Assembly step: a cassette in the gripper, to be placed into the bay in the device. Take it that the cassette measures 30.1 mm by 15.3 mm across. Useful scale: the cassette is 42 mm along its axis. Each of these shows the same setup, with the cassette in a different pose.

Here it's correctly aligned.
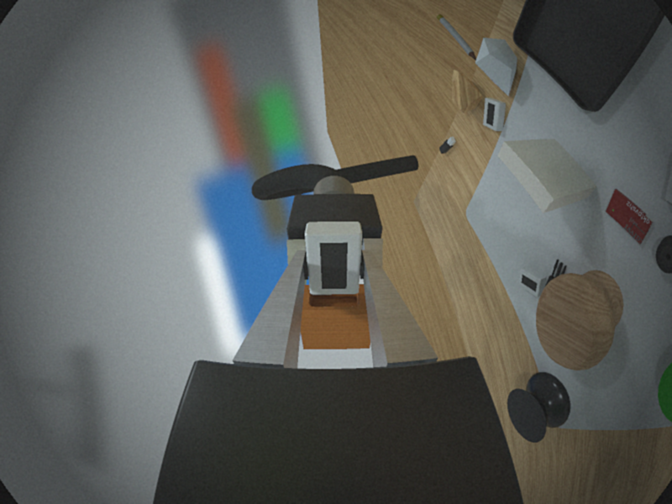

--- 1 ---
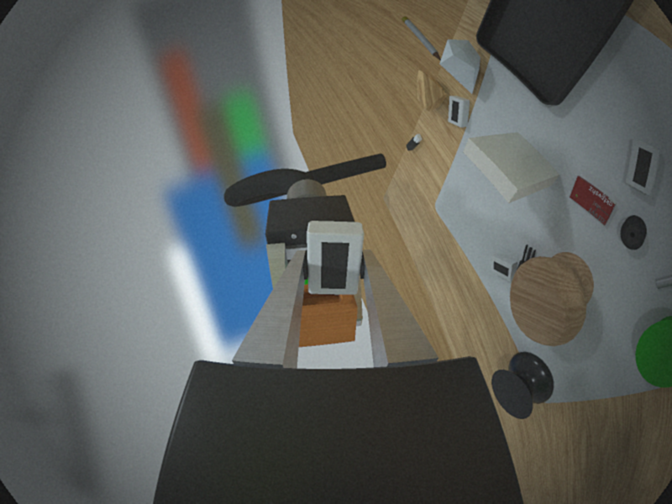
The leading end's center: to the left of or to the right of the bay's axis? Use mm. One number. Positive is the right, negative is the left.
10.2
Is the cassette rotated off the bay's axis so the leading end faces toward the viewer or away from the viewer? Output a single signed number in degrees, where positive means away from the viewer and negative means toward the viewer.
0
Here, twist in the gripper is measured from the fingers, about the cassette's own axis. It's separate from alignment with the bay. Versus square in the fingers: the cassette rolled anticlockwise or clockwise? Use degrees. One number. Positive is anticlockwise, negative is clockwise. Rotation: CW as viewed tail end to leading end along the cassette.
0
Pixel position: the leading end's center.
[332, 286]
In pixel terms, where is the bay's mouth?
[318, 295]
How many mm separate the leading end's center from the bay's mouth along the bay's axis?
15.0 mm

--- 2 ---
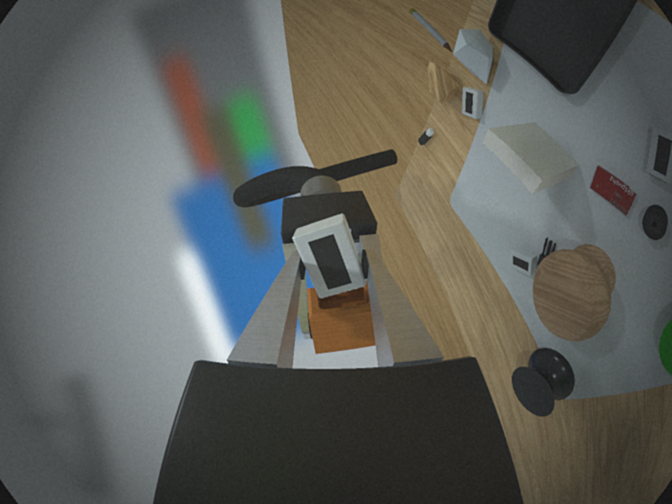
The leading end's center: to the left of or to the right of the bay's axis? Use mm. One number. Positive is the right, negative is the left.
0.0
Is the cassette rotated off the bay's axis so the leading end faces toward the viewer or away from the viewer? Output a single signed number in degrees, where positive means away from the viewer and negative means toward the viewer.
-9
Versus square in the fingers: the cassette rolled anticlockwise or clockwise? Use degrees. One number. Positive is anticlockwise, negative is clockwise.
-2
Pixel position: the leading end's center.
[342, 286]
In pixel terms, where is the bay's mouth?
[343, 296]
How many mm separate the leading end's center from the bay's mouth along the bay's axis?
9.2 mm

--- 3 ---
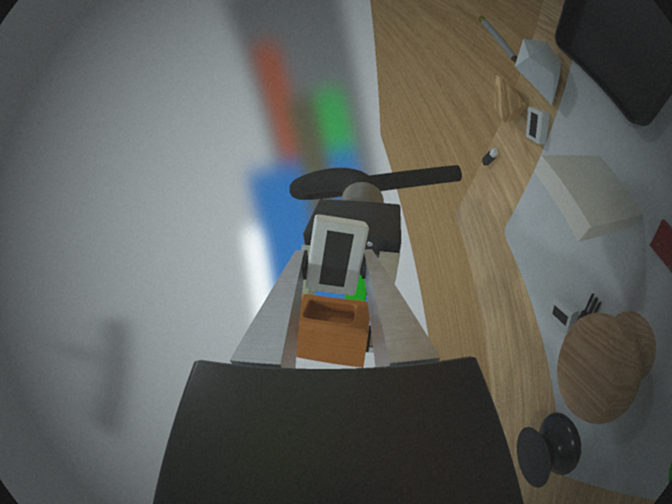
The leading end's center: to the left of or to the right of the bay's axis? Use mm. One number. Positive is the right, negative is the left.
0.7
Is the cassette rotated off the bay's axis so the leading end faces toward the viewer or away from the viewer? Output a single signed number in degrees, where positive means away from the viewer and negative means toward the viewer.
-14
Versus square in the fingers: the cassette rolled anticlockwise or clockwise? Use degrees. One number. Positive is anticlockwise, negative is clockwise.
1
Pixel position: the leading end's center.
[330, 287]
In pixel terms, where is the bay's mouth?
[330, 310]
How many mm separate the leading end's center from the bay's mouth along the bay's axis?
14.7 mm

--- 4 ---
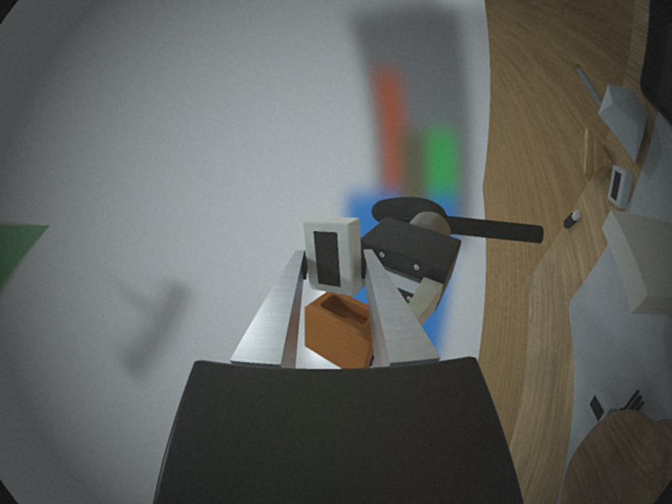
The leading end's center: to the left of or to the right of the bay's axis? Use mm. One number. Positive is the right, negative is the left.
-8.4
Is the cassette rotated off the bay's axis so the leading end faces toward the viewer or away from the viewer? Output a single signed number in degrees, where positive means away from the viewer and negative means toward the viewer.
-7
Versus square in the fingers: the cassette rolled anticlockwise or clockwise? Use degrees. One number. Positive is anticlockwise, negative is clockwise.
-27
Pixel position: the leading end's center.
[335, 287]
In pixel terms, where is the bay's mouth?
[346, 308]
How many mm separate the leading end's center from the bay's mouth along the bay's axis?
13.8 mm

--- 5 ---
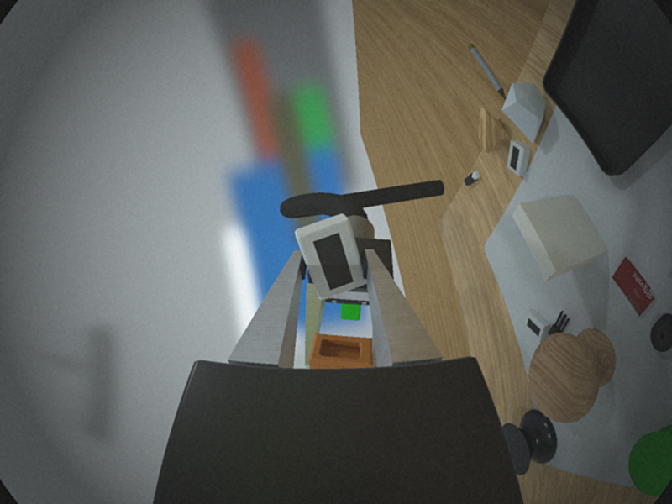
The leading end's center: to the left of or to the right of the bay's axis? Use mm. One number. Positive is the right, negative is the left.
-0.1
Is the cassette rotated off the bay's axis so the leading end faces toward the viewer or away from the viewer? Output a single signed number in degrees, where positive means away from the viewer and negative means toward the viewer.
-7
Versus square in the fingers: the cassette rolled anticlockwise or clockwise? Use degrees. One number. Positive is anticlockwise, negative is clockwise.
12
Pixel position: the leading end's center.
[341, 286]
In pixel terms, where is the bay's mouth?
[340, 348]
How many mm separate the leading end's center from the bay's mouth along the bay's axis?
63.6 mm
